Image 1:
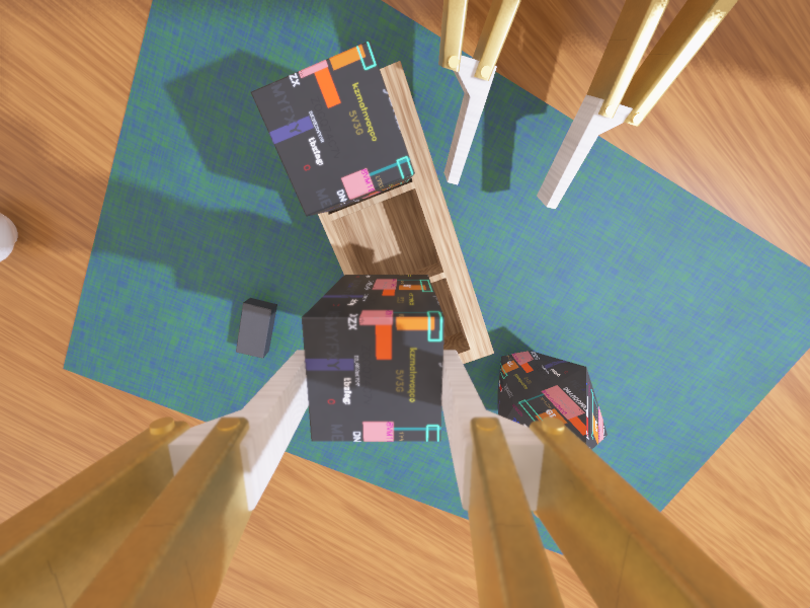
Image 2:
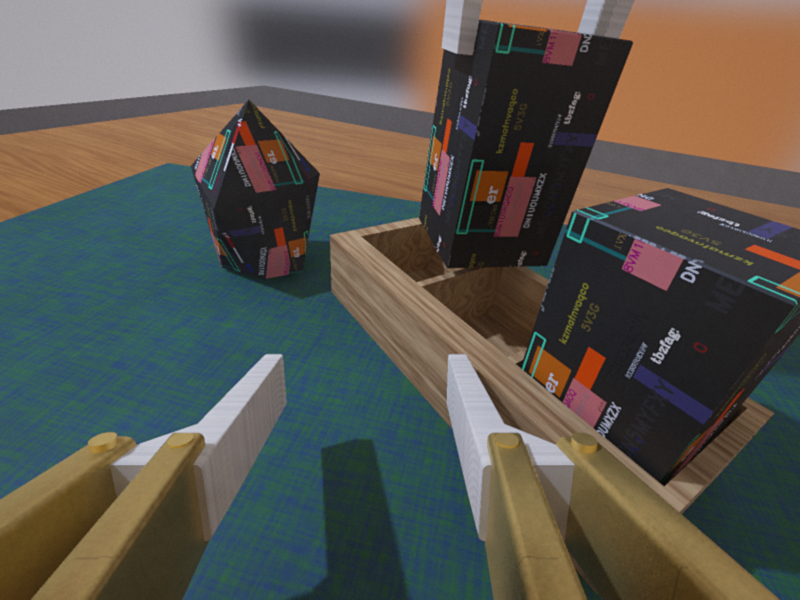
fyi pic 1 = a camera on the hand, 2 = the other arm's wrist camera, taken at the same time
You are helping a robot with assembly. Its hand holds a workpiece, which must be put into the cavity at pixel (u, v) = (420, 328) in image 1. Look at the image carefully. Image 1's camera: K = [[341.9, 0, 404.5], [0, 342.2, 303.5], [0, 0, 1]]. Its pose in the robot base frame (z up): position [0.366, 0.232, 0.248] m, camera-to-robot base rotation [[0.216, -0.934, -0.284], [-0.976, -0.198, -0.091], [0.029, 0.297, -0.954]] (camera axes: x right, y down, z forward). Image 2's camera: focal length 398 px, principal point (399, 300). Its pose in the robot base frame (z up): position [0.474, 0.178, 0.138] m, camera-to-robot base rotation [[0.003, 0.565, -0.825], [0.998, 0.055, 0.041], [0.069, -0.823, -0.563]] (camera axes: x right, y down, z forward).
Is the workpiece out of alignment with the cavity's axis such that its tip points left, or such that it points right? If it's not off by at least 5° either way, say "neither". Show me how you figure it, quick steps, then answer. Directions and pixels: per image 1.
Tip at (386, 314)
50 mm back along its center line: (381, 345)
If it were straight, that would be at (384, 350)
The difference has a component of 2.8 px left
At about 2.22 px/mm, that's 2.8 / 2.22 = 1.3 mm
Its tail end leans asin(1.3 / 50) = 1° that way, so its tip points right
Final answer: neither
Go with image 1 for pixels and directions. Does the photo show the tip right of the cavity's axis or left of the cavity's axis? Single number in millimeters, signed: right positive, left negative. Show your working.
Tip at (386, 314), cavity at (420, 328)
Gap along the axis ≈ 8.4 mm
Pushed straight in, it lands at (387, 309)
Its miss has a component of 31.5 px left
Scale that way ≈ 1.61 px/mm
Offset = 31.5 / 1.61 = 19.6 mm
Final answer: -19.6
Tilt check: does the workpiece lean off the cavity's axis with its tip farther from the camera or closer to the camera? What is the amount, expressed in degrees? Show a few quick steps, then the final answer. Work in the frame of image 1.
If it were straight, the workpiece would be seen about 19° from end-on
It's seen about 17° from end-on
Its tail end leans 19 - 17 = 2° closer to the camera, so its tip points farther from the camera
Final answer: Farther, 2°
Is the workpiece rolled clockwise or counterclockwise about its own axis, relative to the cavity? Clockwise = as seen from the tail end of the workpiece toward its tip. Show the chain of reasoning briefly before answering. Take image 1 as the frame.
Across its tip, its midline runs from (347, 314) to (426, 314)
Matched to the cavity, that would run from (350, 327) to (424, 301)
So it's rolled about 20° clockwise
Final answer: Clockwise
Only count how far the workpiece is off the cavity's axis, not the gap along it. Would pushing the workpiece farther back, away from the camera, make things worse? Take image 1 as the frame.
No
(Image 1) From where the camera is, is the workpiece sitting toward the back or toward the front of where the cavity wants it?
front
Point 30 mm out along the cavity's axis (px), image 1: (424, 348)
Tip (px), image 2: (478, 241)
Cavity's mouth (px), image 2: (428, 246)
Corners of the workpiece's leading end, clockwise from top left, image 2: (419, 219), (502, 219), (545, 266), (447, 268)
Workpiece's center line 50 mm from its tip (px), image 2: (506, 132)
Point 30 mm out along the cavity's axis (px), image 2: (435, 188)
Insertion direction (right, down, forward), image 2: [-0.07, 0.82, 0.56]
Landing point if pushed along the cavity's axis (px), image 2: (475, 256)
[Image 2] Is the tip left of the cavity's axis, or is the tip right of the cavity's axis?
Right
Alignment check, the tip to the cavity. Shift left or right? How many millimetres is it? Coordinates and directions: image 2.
Left, 23.7 mm
